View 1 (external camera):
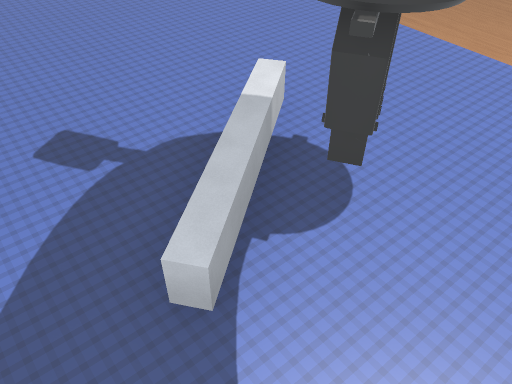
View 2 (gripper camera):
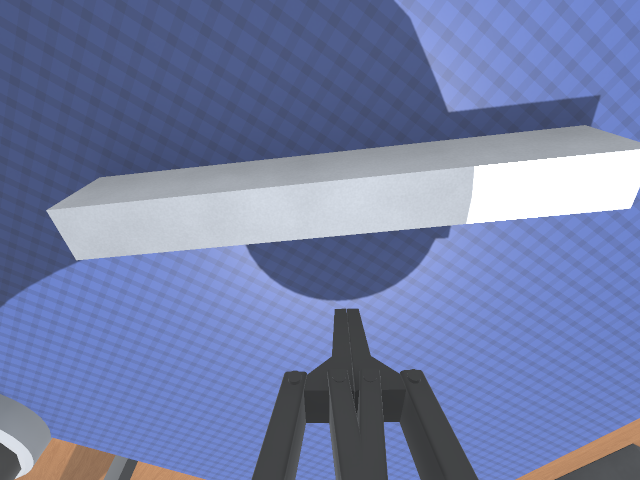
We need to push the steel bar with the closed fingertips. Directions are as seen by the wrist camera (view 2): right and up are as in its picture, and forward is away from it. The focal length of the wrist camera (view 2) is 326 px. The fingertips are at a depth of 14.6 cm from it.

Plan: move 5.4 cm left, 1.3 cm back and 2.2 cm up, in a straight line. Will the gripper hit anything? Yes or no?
No

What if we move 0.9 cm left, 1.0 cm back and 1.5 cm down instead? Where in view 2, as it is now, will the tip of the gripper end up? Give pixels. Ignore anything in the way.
[326, 367]

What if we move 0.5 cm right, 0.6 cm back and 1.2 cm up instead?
[359, 300]
